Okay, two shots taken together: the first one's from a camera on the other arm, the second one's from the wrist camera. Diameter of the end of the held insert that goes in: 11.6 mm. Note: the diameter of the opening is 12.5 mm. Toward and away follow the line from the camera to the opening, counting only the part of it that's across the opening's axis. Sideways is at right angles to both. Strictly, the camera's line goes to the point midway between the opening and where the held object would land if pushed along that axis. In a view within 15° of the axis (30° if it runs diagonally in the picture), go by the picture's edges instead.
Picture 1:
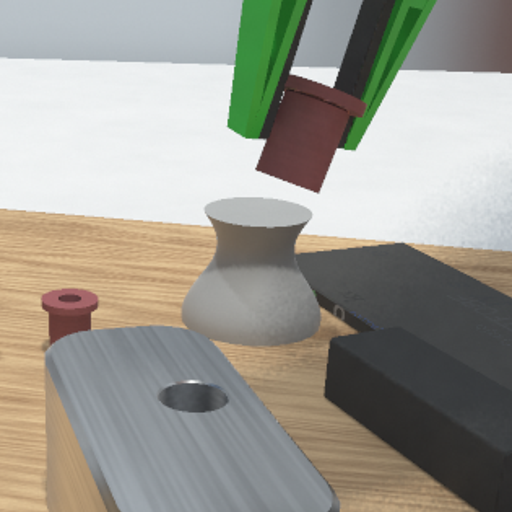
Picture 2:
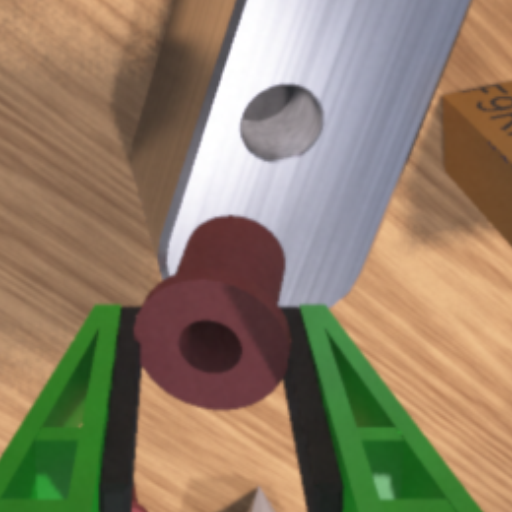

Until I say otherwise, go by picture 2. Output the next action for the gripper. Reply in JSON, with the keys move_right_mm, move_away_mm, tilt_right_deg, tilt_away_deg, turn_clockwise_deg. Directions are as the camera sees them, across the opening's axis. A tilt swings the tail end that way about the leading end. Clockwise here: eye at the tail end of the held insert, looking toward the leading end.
{"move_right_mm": 13.5, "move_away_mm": 8.5, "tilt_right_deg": 19, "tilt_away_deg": 10, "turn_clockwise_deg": 0}
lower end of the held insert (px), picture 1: (286, 181)
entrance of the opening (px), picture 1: (193, 396)
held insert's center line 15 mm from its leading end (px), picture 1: (320, 95)
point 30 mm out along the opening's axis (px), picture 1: (201, 233)
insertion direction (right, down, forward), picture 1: [-0.02, 0.90, 0.43]
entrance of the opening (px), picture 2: (282, 123)
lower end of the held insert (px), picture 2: (234, 259)
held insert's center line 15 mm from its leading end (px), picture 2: (211, 340)
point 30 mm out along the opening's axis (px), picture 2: (346, 226)
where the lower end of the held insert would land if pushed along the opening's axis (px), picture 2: (178, 120)
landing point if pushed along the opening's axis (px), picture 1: (270, 382)

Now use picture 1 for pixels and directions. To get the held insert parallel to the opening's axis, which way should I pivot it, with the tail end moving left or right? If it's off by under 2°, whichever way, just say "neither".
left

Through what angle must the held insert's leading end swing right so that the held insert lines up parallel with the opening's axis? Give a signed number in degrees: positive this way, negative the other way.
17
